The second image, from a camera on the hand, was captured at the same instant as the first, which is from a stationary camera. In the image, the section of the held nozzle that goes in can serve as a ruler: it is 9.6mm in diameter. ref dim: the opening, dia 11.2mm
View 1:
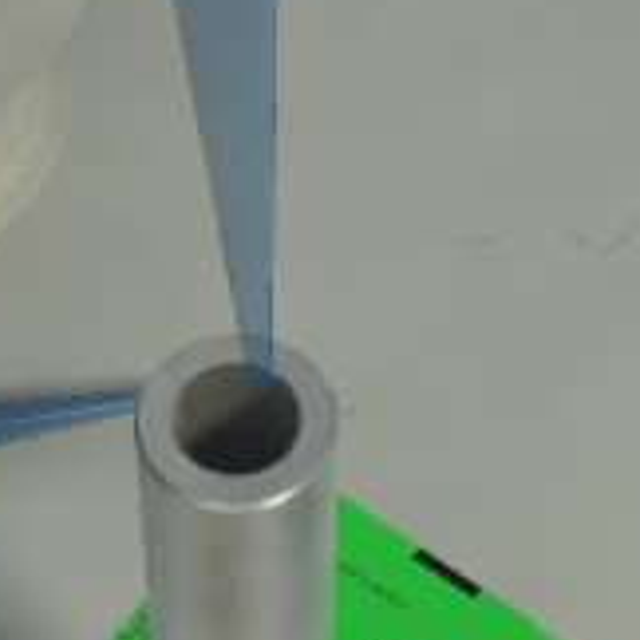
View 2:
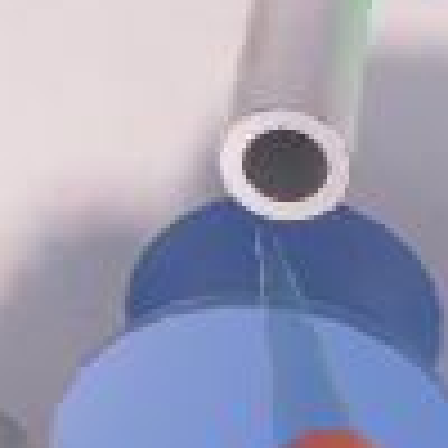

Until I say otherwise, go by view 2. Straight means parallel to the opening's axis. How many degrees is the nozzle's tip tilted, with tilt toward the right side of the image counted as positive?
-11°
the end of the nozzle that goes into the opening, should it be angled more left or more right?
right
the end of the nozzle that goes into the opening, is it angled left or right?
left
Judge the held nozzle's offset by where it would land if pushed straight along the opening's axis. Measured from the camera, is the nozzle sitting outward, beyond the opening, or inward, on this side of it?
Outward
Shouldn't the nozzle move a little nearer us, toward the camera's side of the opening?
Yes
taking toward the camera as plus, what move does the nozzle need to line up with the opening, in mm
+3 mm
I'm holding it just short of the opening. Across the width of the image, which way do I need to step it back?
To the right.
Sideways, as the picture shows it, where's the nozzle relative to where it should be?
Too far left
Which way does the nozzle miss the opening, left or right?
left
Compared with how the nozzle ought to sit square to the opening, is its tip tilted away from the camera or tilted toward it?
Away from the camera
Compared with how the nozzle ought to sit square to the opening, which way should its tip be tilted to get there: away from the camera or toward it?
Toward it
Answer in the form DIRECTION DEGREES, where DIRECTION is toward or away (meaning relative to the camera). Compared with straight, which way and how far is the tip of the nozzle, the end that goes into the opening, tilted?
away 9
